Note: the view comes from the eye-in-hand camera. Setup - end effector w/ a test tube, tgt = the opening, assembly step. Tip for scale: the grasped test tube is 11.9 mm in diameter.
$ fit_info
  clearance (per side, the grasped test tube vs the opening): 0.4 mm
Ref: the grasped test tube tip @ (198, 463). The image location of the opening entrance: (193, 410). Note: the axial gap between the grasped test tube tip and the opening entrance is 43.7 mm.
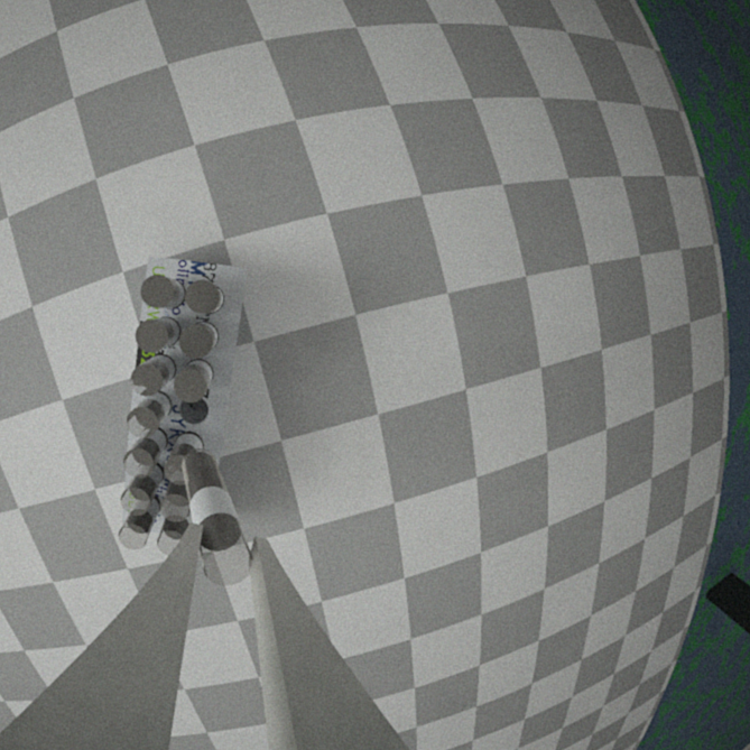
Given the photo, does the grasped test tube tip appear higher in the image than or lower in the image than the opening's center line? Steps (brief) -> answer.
Leading end at (198, 463), opening at (193, 410)
Gap along the axis ≈ 43.7 mm
Pushed straight in, it lands at (208, 430)
Its miss has a component of 20.5 px toward the bottom of the picture
Scale that way ≈ 2.25 px/mm
Offset = 20.5 / 2.25 = 9.1 mm
Final answer: lower

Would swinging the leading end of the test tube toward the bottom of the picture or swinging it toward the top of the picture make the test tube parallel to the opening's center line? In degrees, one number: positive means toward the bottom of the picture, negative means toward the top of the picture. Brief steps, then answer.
Leading end at (198, 463)
50 mm back along its center line: (222, 545)
If it were straight, that would be at (180, 530)
The difference has a component of 16.9 px toward the bottom of the picture
At about 3.56 px/mm, that's 16.9 / 3.56 = 4.7 mm
Its rear end leans asin(4.7 / 50) = 5° that way, so its leading end points toward the top of the picture
Final answer: 5

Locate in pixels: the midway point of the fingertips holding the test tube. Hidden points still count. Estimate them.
(226, 541)

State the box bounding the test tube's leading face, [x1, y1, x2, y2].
[183, 449, 214, 477]

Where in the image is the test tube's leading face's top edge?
(198, 449)

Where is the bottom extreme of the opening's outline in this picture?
(194, 424)
